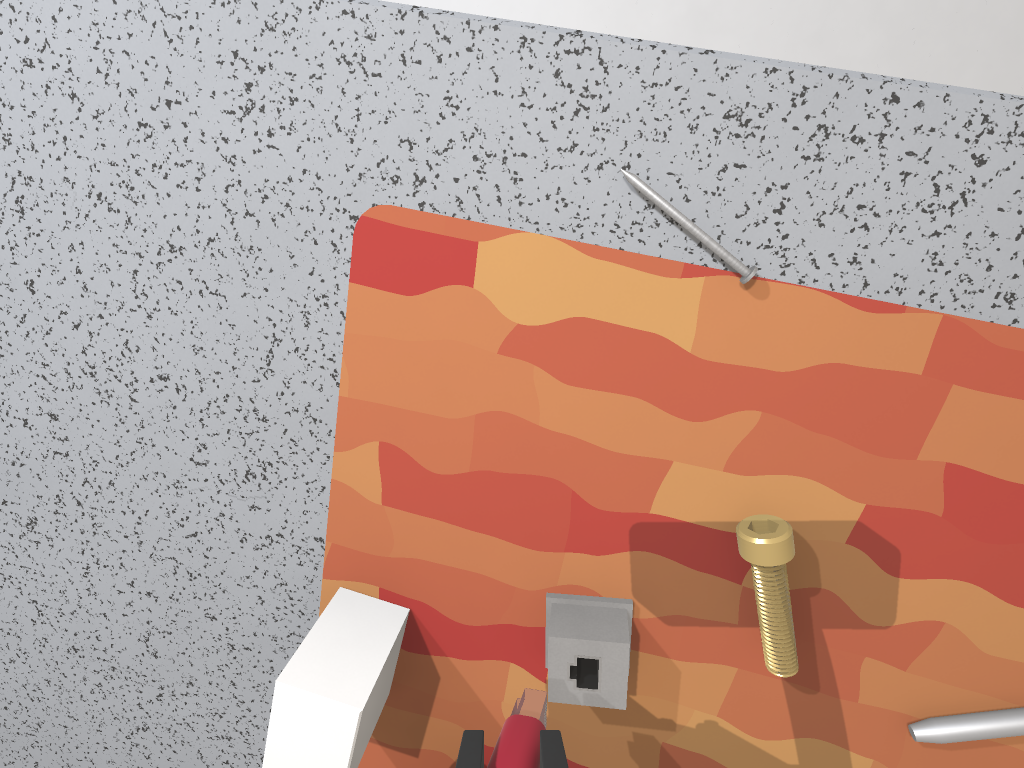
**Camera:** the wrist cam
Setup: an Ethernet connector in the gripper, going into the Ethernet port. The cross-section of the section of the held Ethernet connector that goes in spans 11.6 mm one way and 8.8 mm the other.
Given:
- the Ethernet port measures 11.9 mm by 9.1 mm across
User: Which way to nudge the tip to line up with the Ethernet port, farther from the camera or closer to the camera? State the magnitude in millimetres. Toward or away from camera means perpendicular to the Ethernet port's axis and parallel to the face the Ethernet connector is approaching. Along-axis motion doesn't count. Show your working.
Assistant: Tip at (535, 708), Ethernet port at (587, 673)
Gap along the axis ≈ 16.7 mm
Pushed straight in, it lands at (540, 664)
Its miss has a component of 3.3 px closer to the camera
Scale that way ≈ 2.53 px/mm
Offset = 3.3 / 2.53 = 1.3 mm
Answer: 1.3 mm farther
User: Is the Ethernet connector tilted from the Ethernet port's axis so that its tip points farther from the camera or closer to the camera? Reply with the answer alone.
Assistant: farther
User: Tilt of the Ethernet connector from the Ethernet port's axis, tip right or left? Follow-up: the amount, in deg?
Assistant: 6° right
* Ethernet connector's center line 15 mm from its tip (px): (525, 742)
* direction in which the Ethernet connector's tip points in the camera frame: [0.23, -0.02, 0.97]
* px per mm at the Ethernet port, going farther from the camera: 2.5
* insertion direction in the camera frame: [0.14, -0.28, 0.95]
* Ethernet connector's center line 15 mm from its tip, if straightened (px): (530, 756)
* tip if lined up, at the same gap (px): (587, 719)
